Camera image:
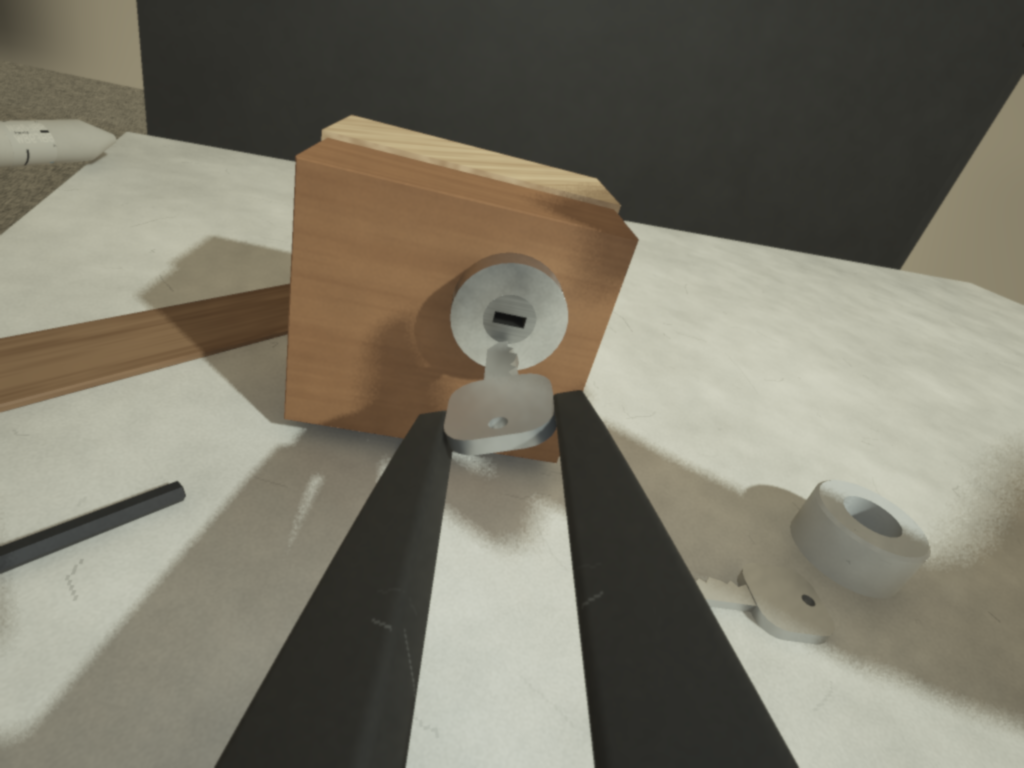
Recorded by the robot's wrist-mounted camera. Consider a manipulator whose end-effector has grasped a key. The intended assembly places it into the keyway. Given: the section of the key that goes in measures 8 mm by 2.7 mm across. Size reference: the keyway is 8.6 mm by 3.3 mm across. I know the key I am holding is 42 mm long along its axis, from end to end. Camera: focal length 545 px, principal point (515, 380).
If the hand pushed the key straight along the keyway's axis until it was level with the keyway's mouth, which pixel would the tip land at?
(503, 341)
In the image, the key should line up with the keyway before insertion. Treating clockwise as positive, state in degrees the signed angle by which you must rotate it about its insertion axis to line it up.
+24°
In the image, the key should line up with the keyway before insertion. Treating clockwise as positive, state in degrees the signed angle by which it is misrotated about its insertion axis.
-24°
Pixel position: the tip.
(503, 346)
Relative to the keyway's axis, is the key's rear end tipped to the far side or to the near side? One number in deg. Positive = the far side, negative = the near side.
-1
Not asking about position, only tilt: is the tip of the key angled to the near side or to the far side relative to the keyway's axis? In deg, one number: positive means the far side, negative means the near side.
1
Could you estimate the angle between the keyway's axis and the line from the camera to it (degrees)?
25
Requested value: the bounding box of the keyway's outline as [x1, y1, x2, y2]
[492, 310, 527, 328]
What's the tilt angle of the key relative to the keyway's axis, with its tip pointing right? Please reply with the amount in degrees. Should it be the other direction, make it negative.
3
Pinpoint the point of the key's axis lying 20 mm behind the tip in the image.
(502, 385)
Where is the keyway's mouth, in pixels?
(509, 319)
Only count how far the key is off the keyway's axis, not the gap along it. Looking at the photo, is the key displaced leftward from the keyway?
Yes
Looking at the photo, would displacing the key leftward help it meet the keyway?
No
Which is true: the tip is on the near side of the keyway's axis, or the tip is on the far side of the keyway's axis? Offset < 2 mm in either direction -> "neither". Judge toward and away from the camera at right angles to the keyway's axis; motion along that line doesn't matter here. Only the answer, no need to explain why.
Far side
